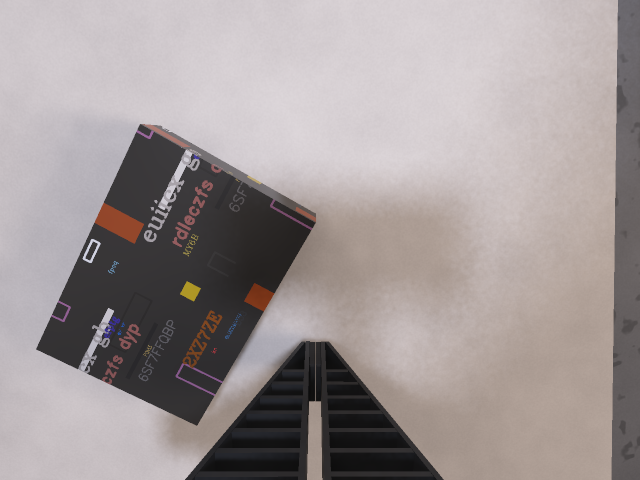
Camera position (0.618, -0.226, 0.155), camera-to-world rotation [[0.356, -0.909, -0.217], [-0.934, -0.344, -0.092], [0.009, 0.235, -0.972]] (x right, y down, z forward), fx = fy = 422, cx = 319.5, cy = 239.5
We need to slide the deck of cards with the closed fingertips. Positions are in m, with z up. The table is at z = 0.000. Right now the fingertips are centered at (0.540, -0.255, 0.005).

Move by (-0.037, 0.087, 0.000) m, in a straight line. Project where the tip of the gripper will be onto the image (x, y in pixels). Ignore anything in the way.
(72, 367)

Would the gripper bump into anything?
Yes.
